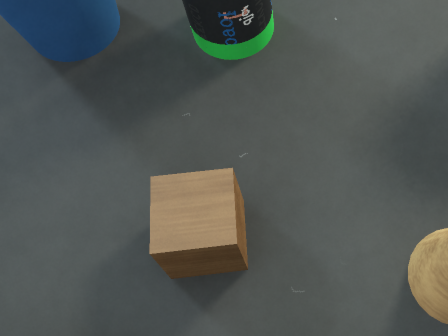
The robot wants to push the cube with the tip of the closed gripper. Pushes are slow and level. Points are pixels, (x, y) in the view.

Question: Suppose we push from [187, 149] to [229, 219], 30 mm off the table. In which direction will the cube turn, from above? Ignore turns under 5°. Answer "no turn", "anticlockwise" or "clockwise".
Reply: clockwise
